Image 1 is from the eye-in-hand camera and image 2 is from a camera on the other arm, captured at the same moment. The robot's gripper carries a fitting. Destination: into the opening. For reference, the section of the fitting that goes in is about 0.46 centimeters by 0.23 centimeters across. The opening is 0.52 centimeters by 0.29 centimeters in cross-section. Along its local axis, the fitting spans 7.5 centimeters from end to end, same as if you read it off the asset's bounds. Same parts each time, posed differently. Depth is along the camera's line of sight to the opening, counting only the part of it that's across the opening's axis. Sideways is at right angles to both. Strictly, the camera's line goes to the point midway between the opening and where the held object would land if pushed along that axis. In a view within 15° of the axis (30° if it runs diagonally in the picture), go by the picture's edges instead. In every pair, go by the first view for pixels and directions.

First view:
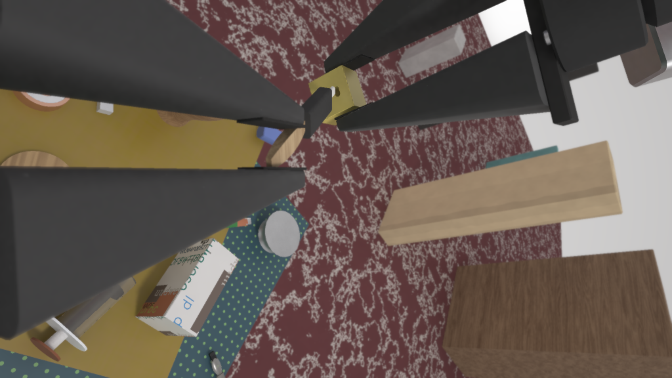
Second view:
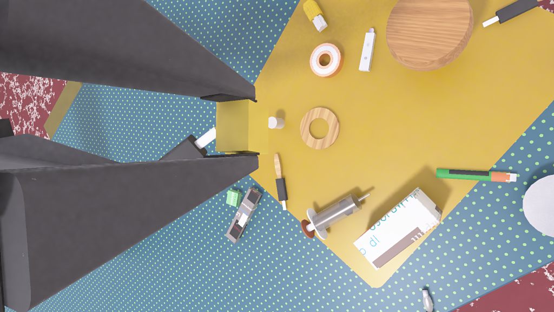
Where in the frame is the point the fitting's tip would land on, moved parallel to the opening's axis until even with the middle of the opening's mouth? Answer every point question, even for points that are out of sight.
[336, 91]
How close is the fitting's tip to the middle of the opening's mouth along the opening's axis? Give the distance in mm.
3.5 mm

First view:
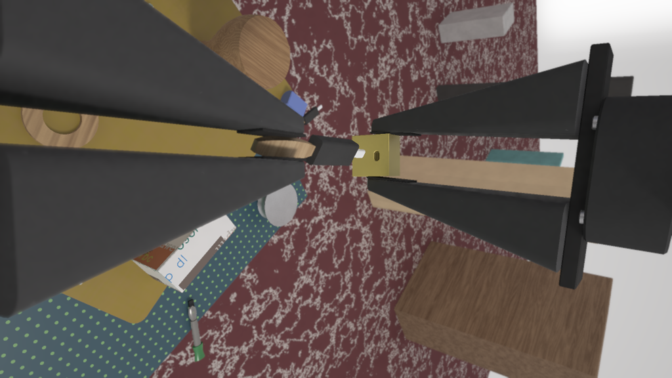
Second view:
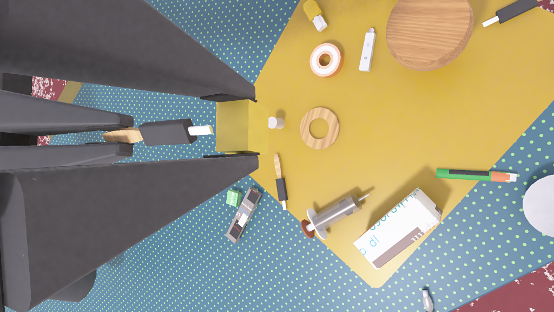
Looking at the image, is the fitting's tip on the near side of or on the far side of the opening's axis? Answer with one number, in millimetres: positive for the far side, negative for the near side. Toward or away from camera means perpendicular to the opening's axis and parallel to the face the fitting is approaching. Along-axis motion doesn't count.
+3.7
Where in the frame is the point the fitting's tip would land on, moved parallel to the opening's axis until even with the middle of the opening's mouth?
[370, 154]
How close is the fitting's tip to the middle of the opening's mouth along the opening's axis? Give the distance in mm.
9.3 mm

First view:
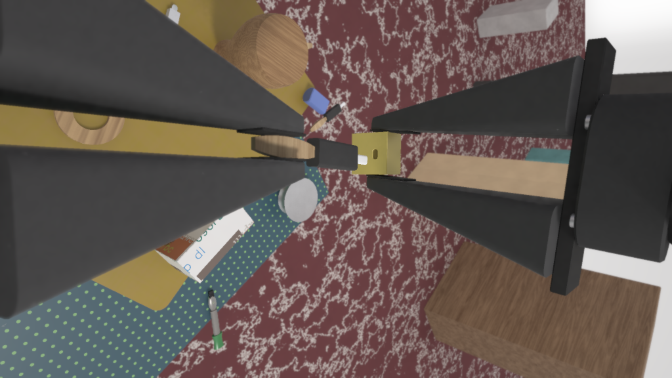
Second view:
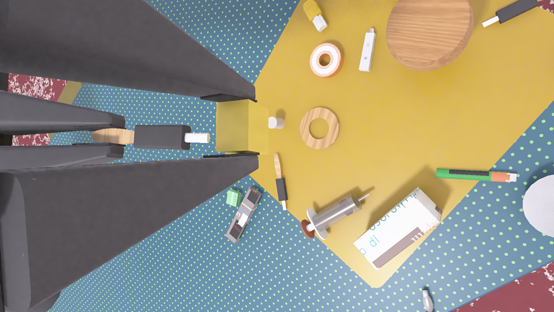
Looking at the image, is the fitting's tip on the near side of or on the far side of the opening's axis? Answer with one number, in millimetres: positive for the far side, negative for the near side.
+0.3
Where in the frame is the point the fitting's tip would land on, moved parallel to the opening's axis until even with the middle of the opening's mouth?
[373, 160]
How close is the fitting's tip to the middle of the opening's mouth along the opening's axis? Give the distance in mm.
8.7 mm

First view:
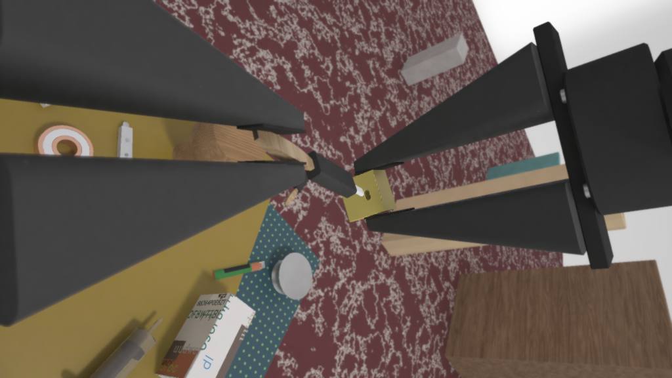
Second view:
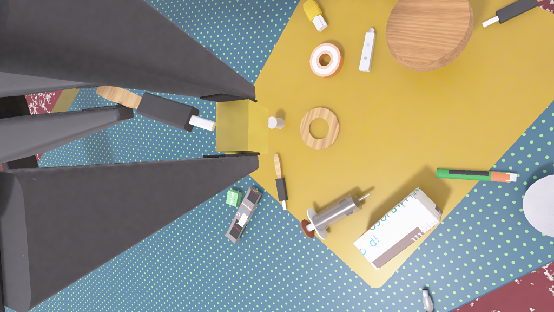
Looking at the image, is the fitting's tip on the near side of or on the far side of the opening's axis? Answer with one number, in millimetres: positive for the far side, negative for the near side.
+0.4
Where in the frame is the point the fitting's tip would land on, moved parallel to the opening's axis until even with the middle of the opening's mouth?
[366, 191]
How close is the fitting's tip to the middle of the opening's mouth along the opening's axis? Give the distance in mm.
5.5 mm

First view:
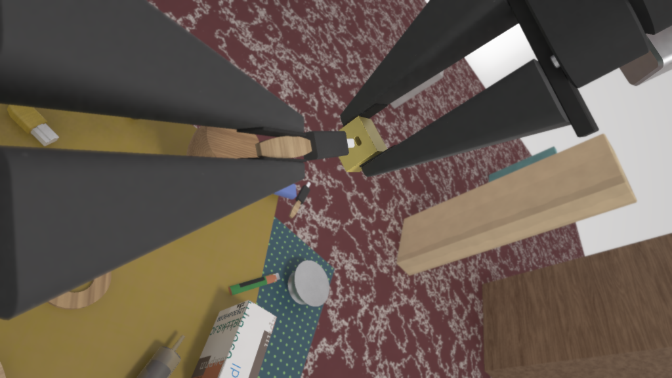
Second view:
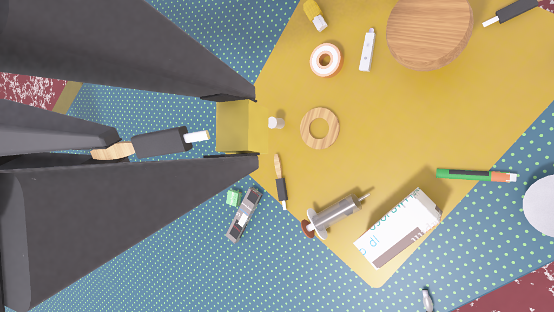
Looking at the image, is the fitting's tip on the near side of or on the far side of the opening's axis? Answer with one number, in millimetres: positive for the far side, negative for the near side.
-1.5
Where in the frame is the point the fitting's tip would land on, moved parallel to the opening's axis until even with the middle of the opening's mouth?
[359, 144]
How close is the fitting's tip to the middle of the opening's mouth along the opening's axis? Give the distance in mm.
8.5 mm
